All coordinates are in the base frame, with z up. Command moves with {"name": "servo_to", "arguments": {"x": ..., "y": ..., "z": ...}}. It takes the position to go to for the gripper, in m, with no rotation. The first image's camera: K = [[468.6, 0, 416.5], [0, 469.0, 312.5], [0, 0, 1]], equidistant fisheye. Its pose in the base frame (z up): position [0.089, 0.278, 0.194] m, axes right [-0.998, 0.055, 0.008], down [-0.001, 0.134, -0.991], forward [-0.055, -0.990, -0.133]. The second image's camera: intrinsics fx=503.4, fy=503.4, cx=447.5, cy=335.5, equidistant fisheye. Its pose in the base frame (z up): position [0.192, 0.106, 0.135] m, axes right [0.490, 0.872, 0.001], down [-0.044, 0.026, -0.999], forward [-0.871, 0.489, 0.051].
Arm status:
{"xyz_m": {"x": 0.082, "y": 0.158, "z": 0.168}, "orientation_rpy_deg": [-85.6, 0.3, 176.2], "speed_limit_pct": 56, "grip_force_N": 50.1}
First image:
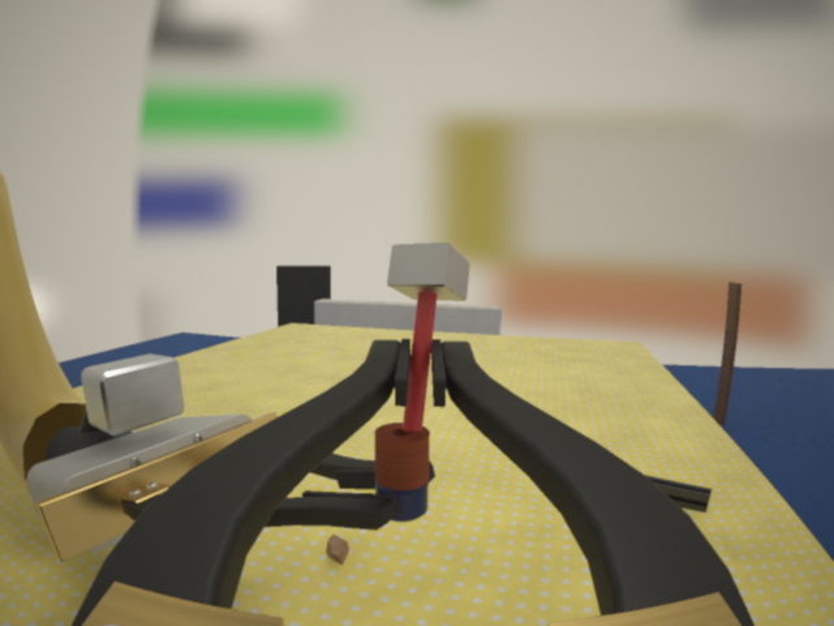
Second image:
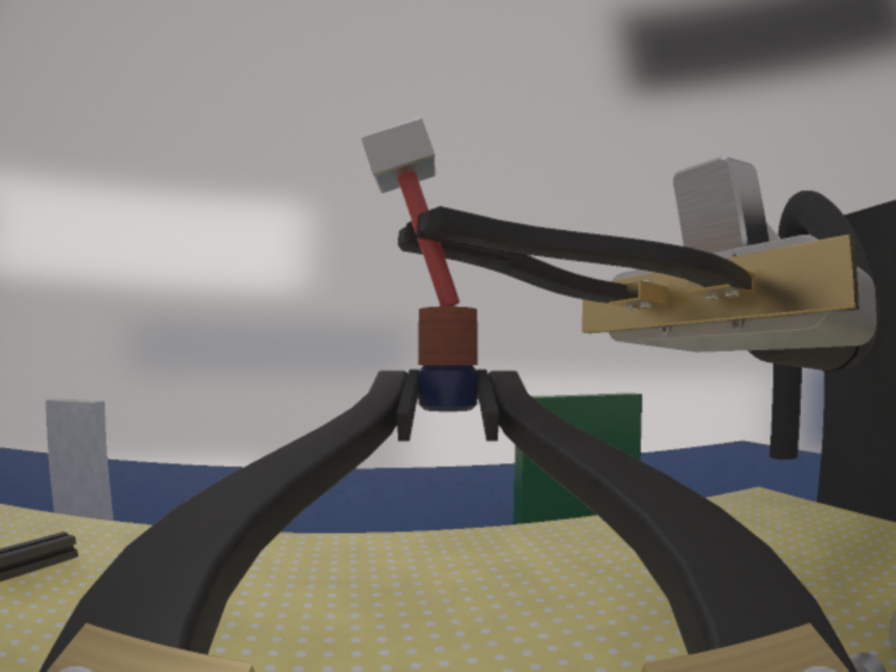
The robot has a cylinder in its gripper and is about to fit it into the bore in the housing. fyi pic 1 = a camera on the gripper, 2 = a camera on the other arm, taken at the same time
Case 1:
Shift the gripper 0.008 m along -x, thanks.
{"name": "servo_to", "arguments": {"x": 0.074, "y": 0.158, "z": 0.168}}
